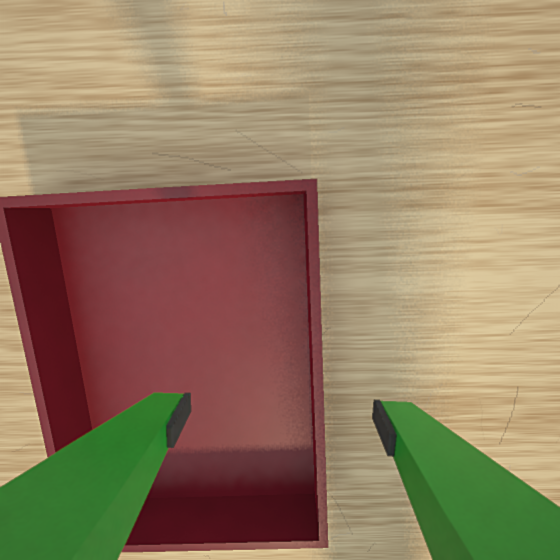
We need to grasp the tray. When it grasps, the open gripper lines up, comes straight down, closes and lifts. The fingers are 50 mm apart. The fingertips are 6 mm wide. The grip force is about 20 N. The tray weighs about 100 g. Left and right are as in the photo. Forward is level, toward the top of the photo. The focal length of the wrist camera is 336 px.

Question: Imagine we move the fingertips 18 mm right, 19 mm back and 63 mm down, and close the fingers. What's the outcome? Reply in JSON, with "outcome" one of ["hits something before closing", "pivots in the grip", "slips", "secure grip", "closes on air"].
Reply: {"outcome": "secure grip"}
